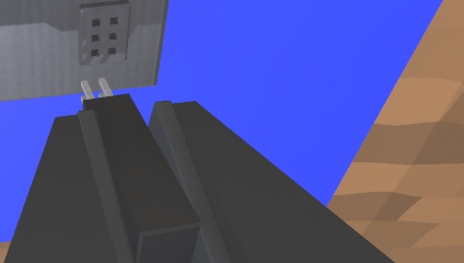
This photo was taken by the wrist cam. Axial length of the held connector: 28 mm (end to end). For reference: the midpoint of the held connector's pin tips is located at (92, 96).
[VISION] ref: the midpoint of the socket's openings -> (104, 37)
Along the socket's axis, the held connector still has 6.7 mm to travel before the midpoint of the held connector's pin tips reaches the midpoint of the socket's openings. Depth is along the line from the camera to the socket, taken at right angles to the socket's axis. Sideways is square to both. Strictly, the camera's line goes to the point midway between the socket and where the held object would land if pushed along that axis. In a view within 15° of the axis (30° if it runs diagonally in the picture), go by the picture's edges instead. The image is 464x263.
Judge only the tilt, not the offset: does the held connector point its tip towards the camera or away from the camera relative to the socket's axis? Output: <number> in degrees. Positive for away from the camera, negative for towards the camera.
2

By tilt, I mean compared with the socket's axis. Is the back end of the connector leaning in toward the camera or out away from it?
toward

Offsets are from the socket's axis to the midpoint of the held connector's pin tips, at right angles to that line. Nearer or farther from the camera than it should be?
farther

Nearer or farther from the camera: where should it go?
nearer

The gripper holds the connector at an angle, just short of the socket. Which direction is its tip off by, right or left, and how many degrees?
Left, 6 degrees

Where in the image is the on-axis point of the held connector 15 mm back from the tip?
(125, 168)

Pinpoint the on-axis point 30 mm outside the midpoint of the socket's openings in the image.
(163, 198)

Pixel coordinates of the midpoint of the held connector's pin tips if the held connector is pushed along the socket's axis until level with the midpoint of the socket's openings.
(84, 68)
